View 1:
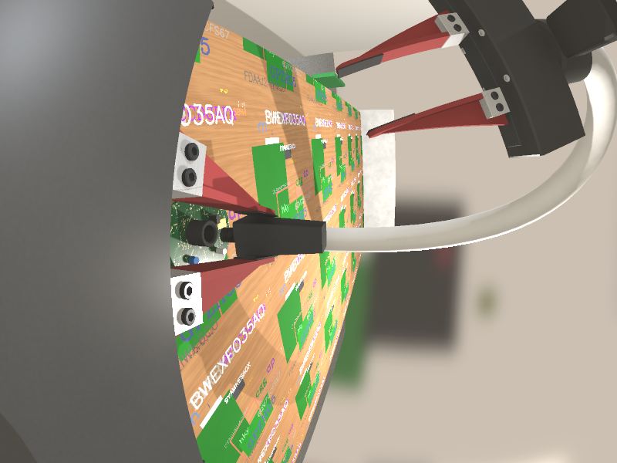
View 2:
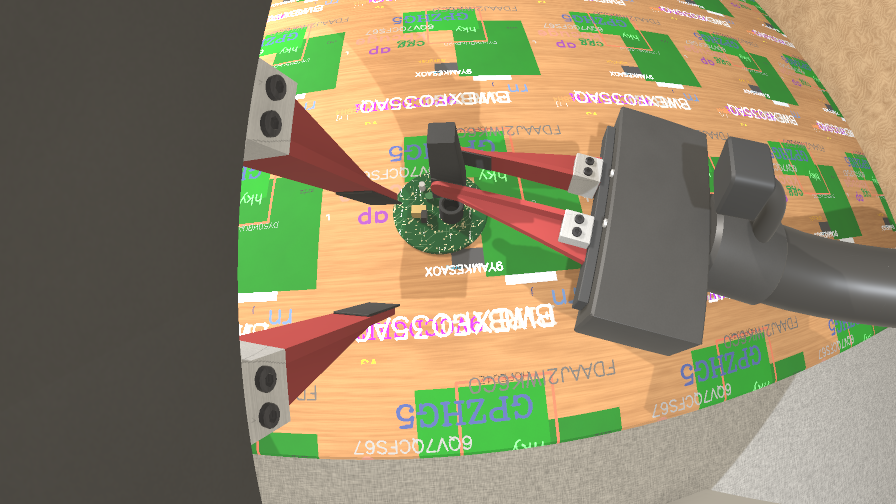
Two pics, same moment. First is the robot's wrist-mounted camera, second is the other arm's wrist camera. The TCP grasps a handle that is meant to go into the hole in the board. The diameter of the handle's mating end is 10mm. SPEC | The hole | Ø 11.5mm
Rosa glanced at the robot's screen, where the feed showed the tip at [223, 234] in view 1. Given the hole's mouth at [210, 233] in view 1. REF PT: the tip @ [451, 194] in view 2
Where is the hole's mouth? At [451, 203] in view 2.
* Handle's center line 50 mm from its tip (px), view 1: [298, 236]
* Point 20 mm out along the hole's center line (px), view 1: [234, 234]
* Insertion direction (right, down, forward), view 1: [-0.95, -0.04, 0.30]
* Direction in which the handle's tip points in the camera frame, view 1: [-0.97, -0.02, 0.22]
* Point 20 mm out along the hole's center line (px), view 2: [451, 188]
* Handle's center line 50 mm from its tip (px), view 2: [443, 149]
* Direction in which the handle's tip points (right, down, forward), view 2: [0.09, 0.39, 0.92]
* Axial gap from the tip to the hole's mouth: 11 mm
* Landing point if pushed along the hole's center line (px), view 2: [451, 202]
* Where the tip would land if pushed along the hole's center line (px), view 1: [210, 234]
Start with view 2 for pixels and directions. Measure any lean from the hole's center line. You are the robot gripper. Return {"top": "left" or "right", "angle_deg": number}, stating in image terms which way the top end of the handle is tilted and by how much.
{"top": "left", "angle_deg": 5}
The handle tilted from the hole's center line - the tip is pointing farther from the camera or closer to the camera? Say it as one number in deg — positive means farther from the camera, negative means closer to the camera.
0
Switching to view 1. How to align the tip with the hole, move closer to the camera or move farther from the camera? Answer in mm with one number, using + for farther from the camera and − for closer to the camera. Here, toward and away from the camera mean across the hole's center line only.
0
